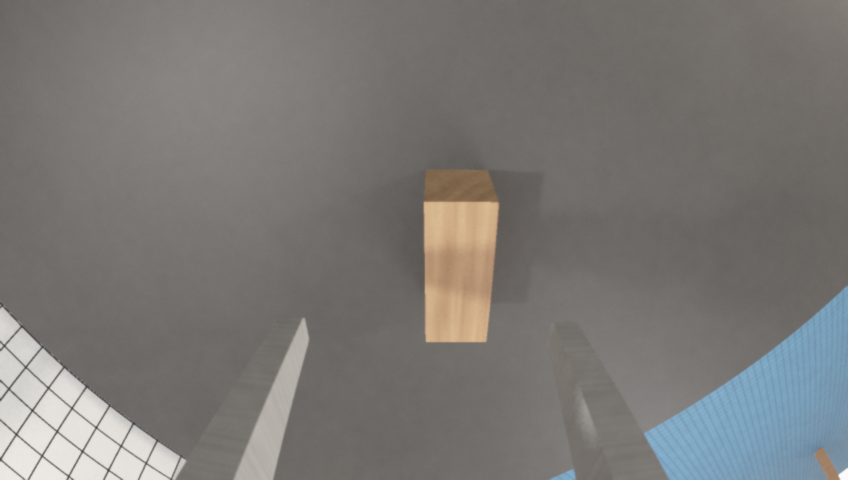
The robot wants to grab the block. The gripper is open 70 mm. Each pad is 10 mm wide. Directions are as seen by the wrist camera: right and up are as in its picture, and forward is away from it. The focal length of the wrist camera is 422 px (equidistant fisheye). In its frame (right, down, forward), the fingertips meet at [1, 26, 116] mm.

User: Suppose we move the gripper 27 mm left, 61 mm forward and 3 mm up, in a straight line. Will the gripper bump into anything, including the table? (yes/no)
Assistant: yes

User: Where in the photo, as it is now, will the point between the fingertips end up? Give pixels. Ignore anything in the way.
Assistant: [362, 293]
